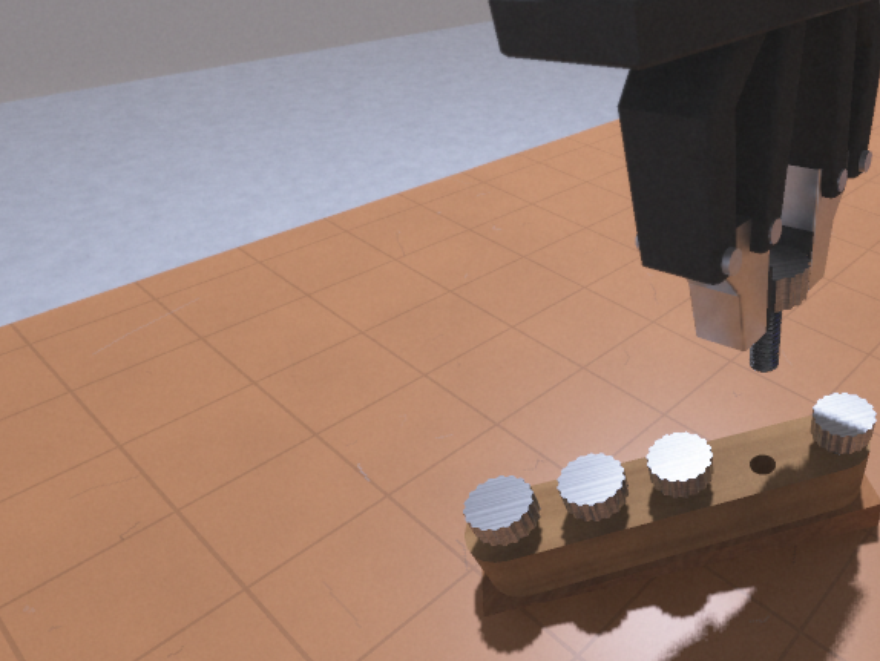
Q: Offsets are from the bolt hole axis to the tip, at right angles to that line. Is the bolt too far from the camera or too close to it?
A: Too far from the camera, by 1 mm.

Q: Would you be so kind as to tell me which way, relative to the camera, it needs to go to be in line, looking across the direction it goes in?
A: Toward the camera
